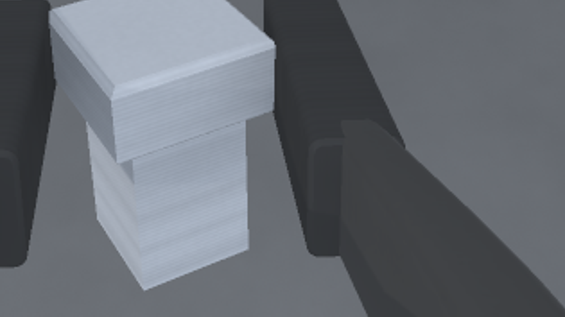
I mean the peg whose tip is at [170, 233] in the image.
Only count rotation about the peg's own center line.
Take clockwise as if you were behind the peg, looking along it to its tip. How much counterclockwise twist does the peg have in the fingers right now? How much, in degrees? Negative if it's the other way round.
25

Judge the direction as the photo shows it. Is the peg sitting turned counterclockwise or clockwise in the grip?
counterclockwise

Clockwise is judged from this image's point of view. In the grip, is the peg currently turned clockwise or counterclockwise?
counterclockwise
